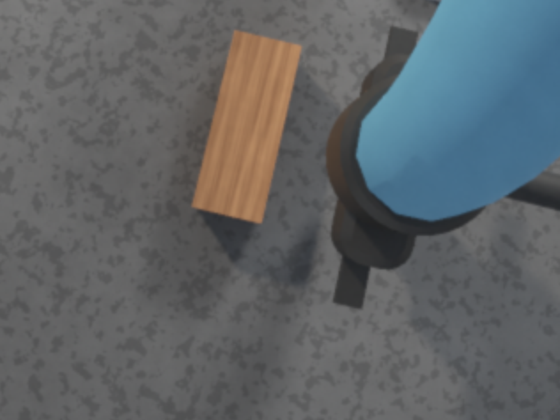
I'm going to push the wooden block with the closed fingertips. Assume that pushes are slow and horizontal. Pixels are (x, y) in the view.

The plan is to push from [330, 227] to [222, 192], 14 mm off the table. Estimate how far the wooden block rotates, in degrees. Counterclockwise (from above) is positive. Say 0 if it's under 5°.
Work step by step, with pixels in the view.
In the view, it goes mostly left.
The center of mass is at [246, 128].
The push's line passes below the center of mass.
Pushing left, below the center of mass, turns it clockwise.
Answer: -26
